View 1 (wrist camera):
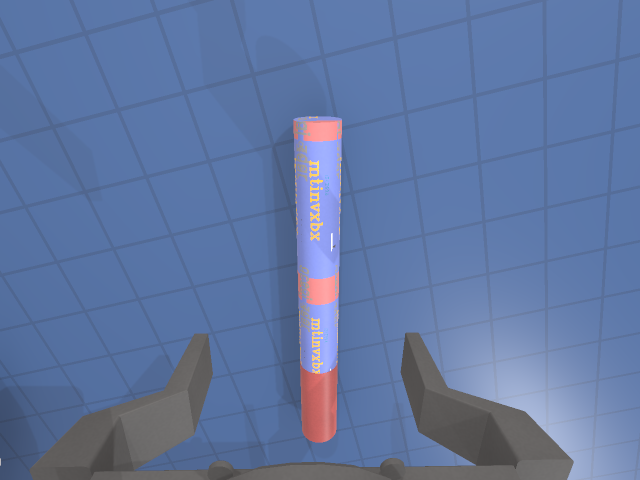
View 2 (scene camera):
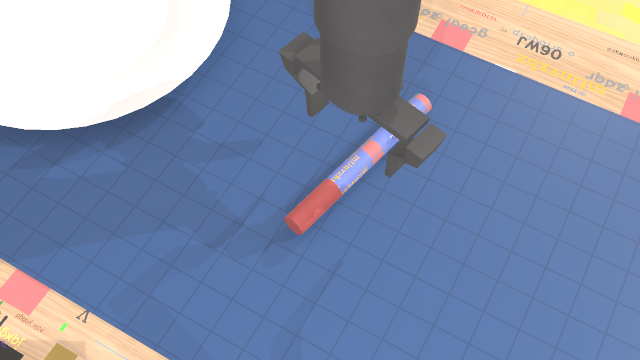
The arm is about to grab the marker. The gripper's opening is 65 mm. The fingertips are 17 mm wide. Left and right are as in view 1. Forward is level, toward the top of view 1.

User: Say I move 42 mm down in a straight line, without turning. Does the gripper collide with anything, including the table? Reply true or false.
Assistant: true
